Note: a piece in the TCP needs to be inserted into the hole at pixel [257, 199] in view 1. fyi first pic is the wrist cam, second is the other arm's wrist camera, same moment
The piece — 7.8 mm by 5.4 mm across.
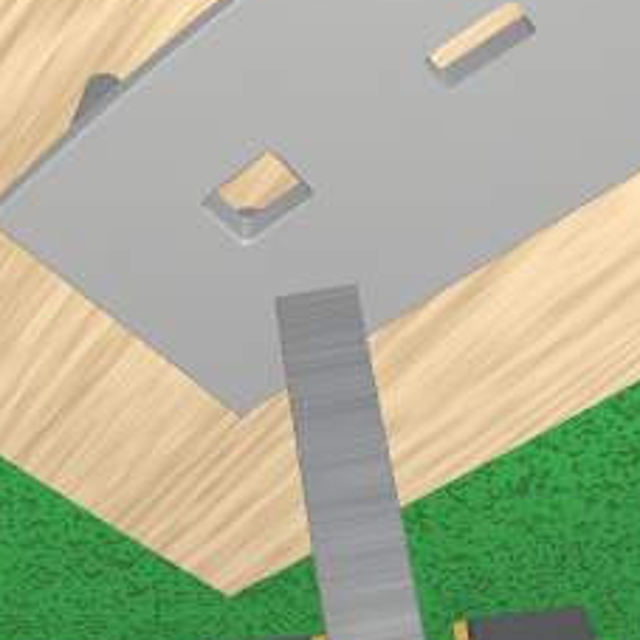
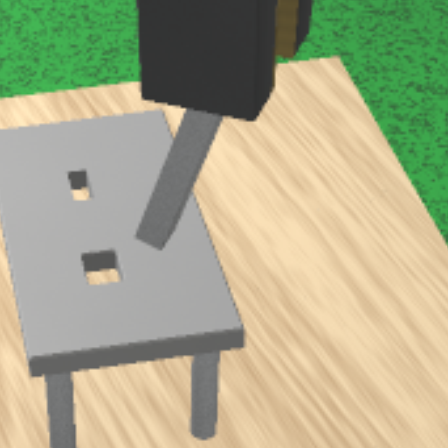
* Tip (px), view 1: (317, 306)
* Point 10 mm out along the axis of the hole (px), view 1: (255, 260)
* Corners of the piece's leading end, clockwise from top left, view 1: (274, 297), (355, 283), (358, 314), (280, 327)
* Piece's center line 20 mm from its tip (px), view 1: (350, 497)
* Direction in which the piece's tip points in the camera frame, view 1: [-0.16, -0.89, 0.42]
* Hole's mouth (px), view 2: (102, 266)
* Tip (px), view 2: (155, 232)
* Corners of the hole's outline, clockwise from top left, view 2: (81, 254), (115, 249), (124, 279), (89, 284)
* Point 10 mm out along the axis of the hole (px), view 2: (101, 223)
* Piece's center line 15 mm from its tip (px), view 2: (181, 169)
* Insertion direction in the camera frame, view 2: [0.05, 0.73, 0.68]
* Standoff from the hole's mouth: 6.8 mm
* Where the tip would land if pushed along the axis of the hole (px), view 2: (155, 262)
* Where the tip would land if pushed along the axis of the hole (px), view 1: (314, 264)
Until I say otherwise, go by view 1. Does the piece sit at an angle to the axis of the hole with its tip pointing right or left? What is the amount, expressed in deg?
6 degrees left
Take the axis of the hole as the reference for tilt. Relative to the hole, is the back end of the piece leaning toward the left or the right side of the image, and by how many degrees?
Toward the right side, 6 degrees
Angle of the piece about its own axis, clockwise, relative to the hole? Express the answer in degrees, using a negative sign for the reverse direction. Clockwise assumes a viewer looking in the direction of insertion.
33
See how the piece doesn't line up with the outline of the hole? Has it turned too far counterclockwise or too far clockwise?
clockwise
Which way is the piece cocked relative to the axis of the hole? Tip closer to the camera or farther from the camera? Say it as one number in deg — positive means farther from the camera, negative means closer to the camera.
-17
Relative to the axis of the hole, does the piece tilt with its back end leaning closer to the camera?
No
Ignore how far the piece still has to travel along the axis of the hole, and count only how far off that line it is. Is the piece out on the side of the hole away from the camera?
Yes
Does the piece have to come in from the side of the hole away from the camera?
Yes
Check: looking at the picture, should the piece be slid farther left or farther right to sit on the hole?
Farther left
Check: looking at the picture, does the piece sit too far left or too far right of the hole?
Too far right
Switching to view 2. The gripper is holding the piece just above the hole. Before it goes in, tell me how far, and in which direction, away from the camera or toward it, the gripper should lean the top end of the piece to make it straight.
3 degrees, away from the camera
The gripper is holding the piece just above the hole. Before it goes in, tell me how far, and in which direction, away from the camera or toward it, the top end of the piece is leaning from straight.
3 degrees, toward the camera
